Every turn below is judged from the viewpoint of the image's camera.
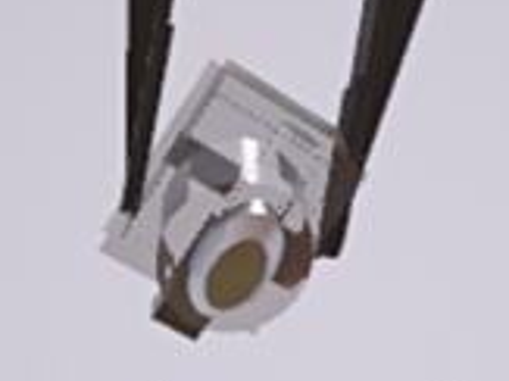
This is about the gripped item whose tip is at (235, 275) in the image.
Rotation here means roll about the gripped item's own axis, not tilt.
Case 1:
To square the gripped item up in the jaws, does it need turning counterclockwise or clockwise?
Counterclockwise
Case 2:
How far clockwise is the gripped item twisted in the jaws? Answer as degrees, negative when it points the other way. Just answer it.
+18
